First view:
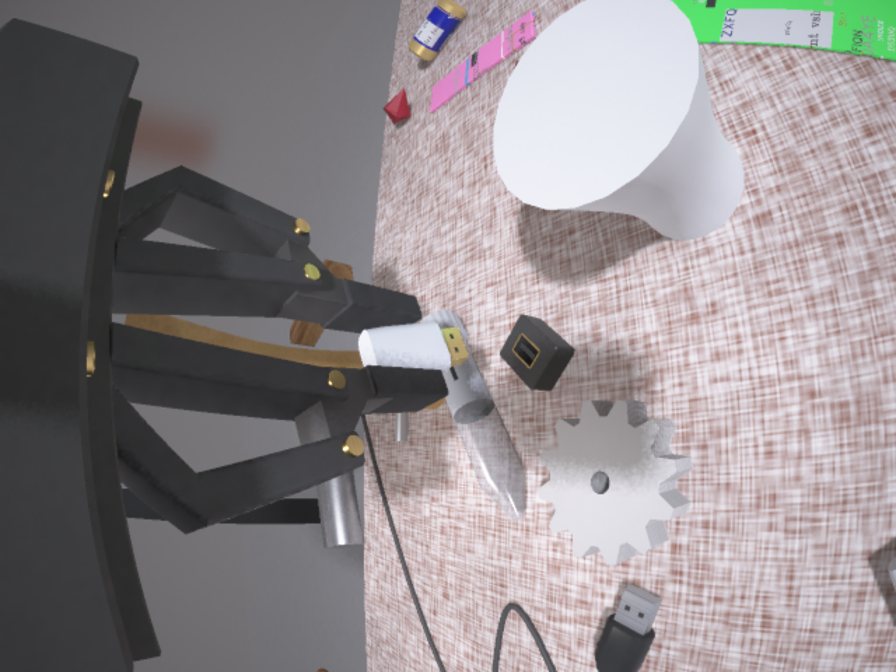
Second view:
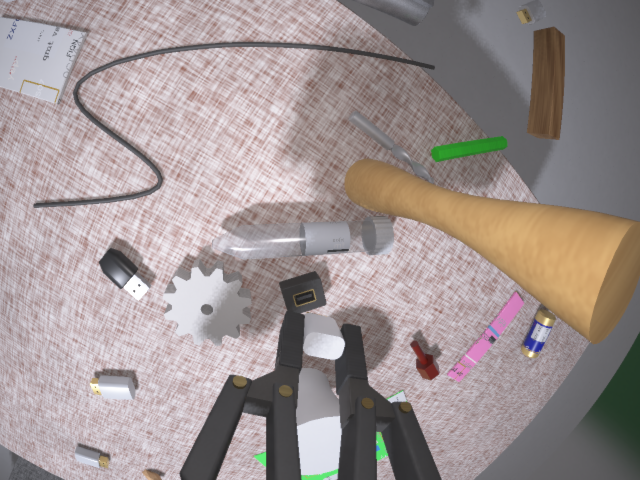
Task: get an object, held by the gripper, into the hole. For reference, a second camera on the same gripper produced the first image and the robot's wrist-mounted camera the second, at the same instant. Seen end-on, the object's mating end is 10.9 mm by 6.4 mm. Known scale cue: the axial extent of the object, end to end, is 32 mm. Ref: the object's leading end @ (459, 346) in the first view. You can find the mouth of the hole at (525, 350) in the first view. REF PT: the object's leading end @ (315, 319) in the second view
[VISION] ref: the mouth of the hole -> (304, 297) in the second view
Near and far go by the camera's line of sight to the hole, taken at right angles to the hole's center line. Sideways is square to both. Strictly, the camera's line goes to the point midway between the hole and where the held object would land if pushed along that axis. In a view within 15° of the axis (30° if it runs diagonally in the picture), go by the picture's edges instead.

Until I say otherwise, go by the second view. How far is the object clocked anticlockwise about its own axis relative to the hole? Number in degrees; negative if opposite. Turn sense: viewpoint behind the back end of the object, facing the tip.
-30
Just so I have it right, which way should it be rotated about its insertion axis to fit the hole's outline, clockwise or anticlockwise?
Anticlockwise
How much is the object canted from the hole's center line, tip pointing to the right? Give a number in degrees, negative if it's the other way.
3
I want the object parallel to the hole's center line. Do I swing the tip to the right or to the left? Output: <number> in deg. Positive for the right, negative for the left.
-3
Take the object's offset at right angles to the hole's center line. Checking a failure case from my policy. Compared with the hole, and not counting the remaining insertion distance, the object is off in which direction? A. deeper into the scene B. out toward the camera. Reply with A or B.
B
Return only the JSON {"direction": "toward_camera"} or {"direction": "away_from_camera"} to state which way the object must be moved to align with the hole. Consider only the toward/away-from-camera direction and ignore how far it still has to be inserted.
{"direction": "away_from_camera"}
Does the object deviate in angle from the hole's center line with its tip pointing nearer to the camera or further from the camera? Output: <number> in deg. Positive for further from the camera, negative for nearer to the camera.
14
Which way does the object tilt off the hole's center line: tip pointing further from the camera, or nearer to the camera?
Further
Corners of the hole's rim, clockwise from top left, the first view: (521, 334), (539, 351), (529, 367), (513, 349)
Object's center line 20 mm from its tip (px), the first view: (404, 353)
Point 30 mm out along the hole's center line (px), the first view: (461, 338)
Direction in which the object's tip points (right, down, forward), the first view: [0.85, -0.10, 0.52]
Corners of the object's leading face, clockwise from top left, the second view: (306, 311), (328, 316), (324, 327), (303, 323)
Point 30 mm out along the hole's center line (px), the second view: (317, 325)
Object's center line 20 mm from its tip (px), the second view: (320, 335)
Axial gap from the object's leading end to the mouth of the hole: 29.0 mm
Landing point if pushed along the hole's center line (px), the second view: (303, 293)
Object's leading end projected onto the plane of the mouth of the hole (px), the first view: (522, 356)
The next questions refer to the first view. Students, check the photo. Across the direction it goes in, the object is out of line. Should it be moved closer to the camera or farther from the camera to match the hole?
Closer
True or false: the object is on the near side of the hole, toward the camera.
False
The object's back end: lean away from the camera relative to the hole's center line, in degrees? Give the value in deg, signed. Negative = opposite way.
2
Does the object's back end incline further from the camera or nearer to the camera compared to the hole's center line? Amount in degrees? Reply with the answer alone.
2° further
